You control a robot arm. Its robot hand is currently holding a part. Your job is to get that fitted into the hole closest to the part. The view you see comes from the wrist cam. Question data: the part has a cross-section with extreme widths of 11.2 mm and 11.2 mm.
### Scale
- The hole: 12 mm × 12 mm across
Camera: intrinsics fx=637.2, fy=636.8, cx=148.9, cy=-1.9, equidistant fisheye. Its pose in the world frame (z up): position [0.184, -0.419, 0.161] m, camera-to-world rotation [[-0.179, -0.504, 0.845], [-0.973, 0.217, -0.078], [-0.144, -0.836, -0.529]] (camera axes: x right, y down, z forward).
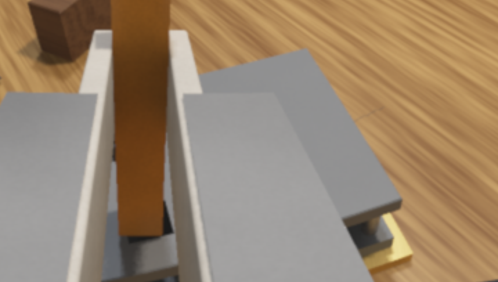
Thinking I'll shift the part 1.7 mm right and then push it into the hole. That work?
No. Swing the part's tail end 8.9 deg left, pivoting on its leading end. Turn it 9.8 deg counterclockwise, as seen from its tail end. Then make that move, and slide it straight in.

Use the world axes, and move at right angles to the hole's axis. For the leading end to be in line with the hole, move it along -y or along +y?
-y

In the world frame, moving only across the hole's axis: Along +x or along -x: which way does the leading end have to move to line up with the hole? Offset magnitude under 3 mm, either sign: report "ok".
ok

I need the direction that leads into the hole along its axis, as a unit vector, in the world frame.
[0.00, 0.00, -1.00]

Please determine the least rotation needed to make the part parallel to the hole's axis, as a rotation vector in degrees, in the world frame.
[-9, 0, 0]
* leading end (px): [140, 218]
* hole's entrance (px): [147, 221]
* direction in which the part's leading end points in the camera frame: [-0.01, 0.86, 0.52]
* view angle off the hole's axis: 38.4 deg
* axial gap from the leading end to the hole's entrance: 2.0 mm
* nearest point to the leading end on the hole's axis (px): [146, 216]
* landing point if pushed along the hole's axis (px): [141, 223]
